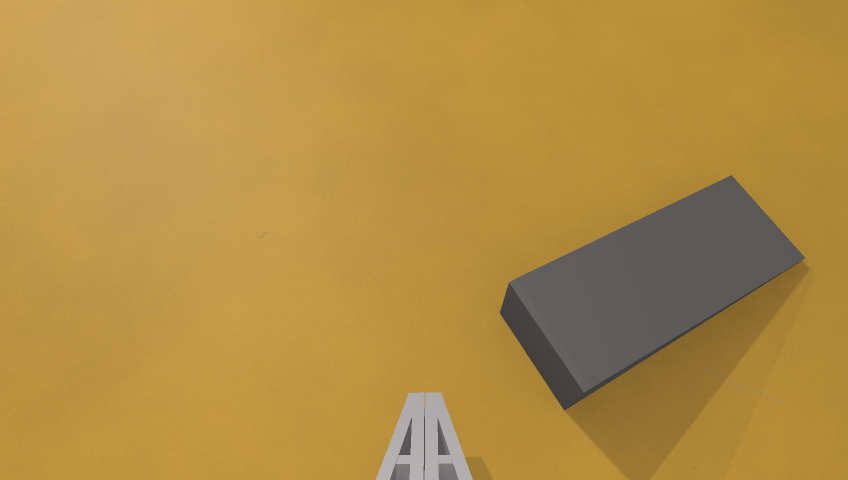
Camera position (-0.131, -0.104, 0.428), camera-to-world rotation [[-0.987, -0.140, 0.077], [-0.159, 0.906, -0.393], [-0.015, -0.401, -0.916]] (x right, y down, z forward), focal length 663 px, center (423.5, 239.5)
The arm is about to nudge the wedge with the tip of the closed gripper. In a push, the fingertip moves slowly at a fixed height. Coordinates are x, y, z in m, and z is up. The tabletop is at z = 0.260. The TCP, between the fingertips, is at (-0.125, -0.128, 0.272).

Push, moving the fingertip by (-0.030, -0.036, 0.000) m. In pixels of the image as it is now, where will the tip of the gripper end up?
(565, 287)

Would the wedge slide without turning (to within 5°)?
No.
